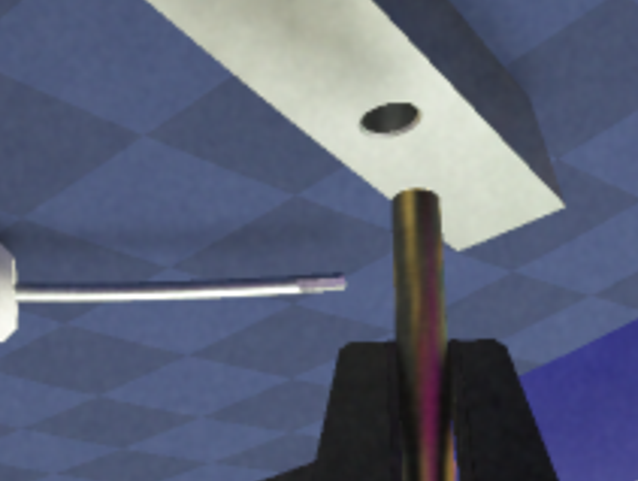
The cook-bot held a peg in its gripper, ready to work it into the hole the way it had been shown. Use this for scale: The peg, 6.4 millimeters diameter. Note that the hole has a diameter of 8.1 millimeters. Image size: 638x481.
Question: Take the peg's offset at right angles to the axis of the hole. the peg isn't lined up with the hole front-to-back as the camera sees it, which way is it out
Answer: forward, toward the camera
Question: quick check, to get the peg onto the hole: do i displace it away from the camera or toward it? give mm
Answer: away from the camera, 4.1 mm
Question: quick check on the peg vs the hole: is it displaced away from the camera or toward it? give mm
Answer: toward the camera, 4.1 mm
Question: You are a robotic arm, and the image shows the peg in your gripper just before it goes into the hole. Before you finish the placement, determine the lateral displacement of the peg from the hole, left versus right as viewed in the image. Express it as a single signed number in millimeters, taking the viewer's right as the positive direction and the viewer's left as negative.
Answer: +0.9 mm
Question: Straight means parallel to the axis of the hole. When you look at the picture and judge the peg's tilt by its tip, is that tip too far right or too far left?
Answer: The tip is too far right.
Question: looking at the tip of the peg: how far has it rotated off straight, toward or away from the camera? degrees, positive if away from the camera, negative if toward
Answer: +2°
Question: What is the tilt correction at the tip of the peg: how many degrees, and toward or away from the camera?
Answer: 2° toward the camera
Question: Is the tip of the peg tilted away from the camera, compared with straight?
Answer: Yes
